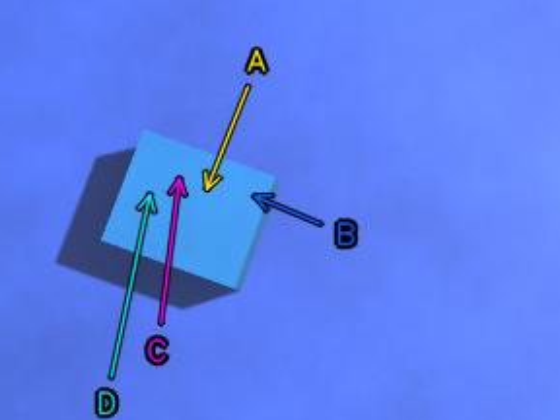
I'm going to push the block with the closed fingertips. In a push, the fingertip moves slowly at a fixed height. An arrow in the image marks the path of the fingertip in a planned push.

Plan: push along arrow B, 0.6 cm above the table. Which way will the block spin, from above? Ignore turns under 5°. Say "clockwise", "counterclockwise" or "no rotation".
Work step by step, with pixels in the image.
The push goes from (320, 224) to (255, 196).
In the image, it goes mostly left.
The center of mass is at (193, 212).
The push's line passes above the center of mass.
Pushing left, above the center of mass, turns it counterclockwise.
Answer: counterclockwise
